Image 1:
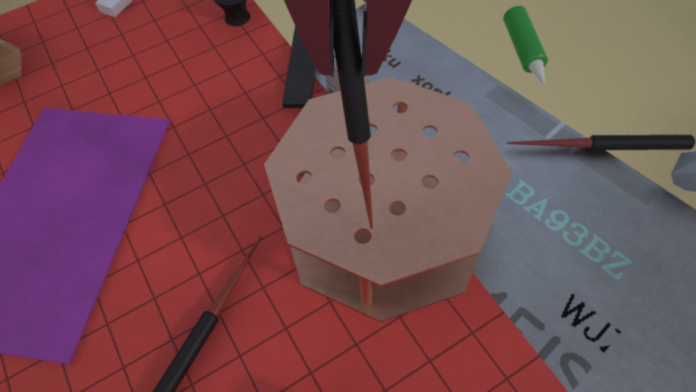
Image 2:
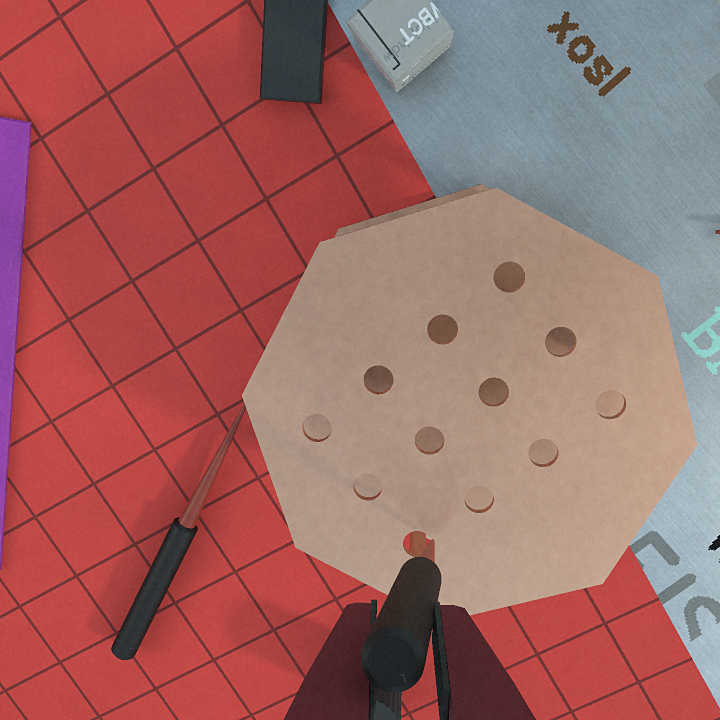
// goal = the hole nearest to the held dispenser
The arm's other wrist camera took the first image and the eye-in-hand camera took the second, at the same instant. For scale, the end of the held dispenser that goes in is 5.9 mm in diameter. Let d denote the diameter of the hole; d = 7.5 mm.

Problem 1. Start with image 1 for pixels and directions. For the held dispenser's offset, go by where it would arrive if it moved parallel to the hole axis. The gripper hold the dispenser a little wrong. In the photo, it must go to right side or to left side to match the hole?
Left side

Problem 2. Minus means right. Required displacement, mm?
4 mm

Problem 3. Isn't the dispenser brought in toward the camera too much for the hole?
No

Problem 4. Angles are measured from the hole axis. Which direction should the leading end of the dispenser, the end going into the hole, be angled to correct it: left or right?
left

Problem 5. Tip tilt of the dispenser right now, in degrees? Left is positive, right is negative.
-4°

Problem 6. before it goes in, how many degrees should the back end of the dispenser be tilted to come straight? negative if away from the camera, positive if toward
+17°
